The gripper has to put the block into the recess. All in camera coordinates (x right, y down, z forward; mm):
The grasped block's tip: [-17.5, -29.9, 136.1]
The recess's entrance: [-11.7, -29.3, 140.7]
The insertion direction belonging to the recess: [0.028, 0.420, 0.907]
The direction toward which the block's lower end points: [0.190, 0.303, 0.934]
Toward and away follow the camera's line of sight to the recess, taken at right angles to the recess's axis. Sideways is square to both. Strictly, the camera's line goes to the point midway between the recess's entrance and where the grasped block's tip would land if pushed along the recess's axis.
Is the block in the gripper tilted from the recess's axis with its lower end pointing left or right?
right
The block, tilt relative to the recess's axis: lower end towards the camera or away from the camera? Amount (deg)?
5° away
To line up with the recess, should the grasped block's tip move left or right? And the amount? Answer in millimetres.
5.9 mm right
